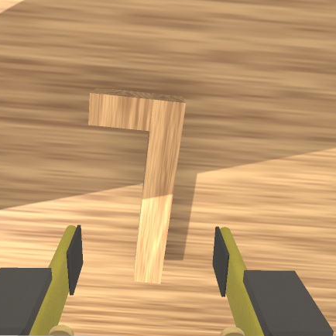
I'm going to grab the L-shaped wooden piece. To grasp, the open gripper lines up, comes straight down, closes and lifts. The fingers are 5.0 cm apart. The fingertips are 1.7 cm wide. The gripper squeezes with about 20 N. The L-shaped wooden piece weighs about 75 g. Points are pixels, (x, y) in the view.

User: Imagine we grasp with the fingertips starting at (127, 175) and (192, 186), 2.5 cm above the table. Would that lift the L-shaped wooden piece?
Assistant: Yes
